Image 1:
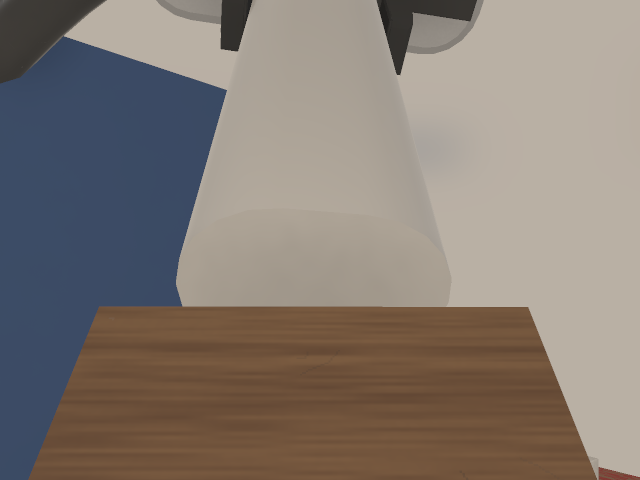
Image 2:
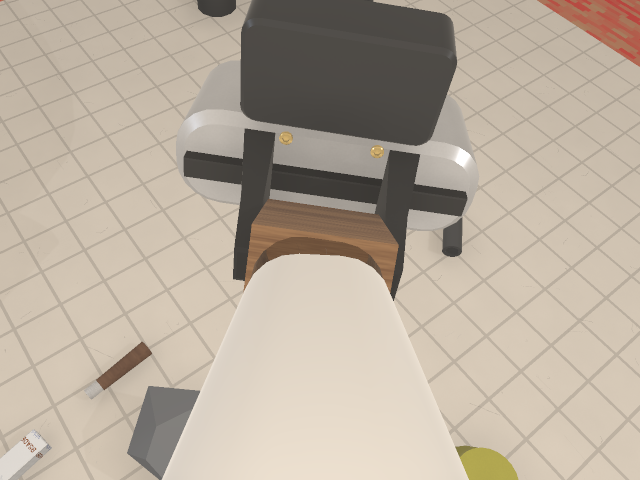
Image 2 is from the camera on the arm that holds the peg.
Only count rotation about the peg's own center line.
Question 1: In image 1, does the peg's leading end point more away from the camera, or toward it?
toward

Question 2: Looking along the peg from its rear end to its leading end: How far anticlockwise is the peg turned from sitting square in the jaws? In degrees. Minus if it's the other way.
-3
